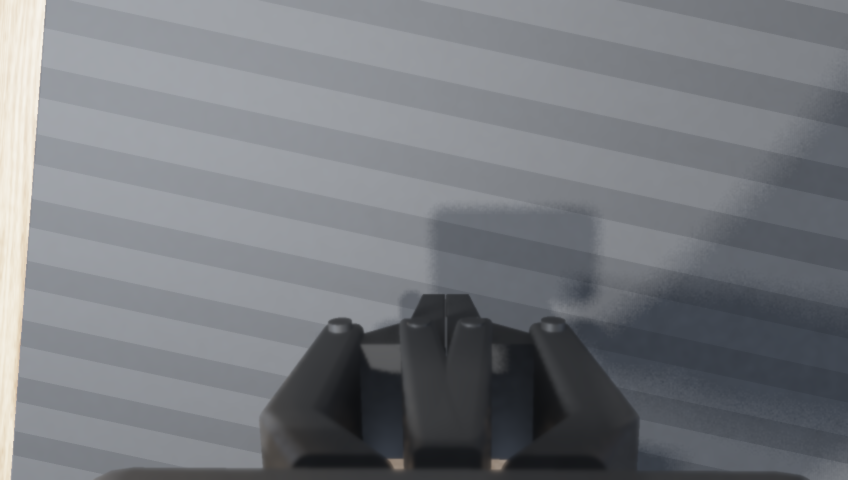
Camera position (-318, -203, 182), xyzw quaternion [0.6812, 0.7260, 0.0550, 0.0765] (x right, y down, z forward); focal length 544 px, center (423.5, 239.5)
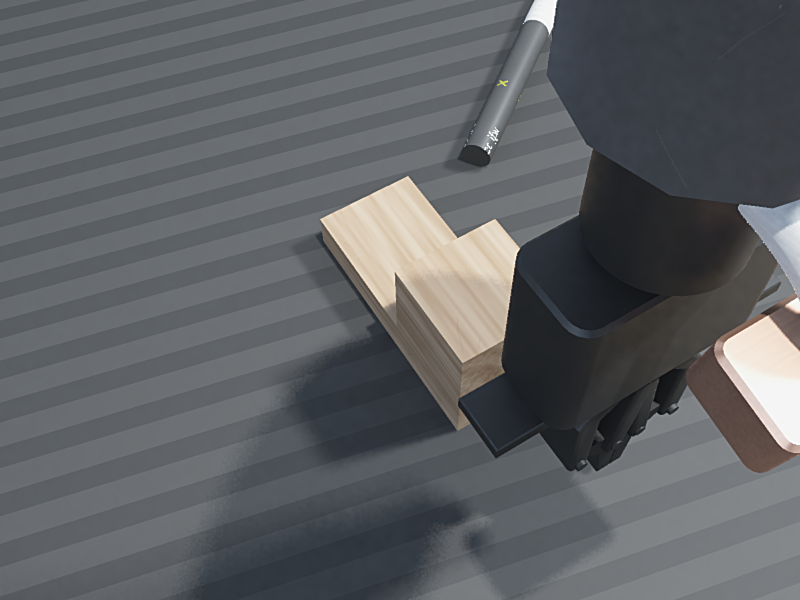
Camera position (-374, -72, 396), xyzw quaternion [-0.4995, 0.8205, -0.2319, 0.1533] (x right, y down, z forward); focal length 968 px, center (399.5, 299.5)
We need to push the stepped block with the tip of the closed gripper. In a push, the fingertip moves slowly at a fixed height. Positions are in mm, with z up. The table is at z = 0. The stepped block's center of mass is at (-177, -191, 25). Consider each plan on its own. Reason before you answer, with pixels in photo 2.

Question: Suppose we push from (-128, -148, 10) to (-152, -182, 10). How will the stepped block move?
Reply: Center of mass: (453, 305)
Path: (323, 282) to (409, 291)
Looking along the push, its line passes 15 mm left of the center of mass.
Pushing on the left turns it clockwise.
Answer: It slides, and turns clockwise by about 20° (seen from above).

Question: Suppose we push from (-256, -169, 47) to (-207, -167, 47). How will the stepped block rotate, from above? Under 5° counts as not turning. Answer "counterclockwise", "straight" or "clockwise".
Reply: Center of mass: (453, 305)
Path: (502, 452) to (438, 355)
Looking along the push, its line passes 25 mm left of the center of mass.
Pushing on the left turns it clockwise.
Answer: clockwise

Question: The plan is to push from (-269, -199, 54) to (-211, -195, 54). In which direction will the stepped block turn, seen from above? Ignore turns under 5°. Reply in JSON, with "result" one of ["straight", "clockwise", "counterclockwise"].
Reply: Center of mass: (453, 305)
Path: (589, 440) to (502, 328)
Looking along the push, its line passes 1 mm right of the center of mass.
That leaves almost no lever to turn it.
Answer: {"result": "straight"}

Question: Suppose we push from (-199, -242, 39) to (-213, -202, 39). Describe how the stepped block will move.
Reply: Center of mass: (453, 305)
Path: (579, 283) to (516, 342)
Looking along the push, its line passes 37 mm left of the center of mass.
Pushing on the left turns it clockwise.
Answer: It slides, and turns clockwise by about 25° (seen from above).

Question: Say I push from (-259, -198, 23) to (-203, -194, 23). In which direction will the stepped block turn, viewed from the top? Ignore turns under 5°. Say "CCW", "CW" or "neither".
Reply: Center of mass: (453, 305)
Path: (563, 452) to (487, 351)
The line of the push goes through the center of mass.
That leaves almost no lever to turn it.
Answer: neither
